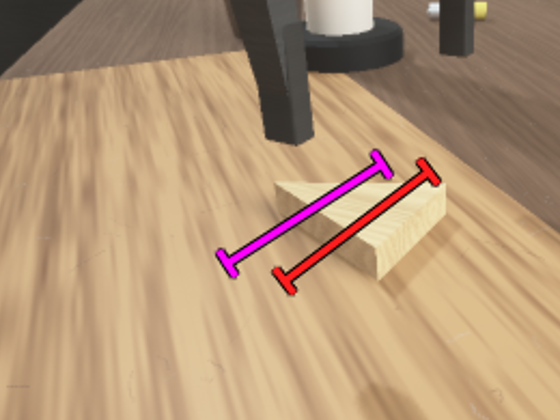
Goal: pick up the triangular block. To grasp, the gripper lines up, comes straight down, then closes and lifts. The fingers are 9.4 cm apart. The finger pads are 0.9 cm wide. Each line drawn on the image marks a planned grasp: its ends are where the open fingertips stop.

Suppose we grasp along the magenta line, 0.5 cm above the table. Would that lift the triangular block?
Yes.
